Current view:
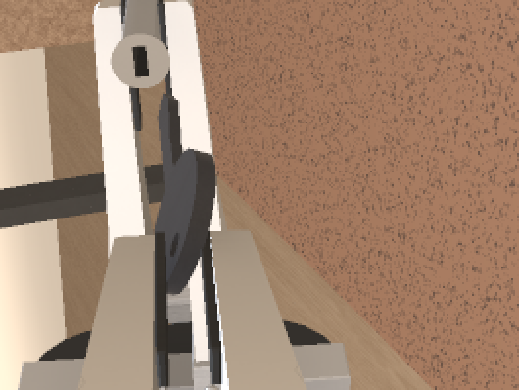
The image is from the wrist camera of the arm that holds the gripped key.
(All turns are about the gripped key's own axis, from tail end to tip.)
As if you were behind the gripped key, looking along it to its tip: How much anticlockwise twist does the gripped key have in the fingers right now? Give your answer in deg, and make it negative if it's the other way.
-22
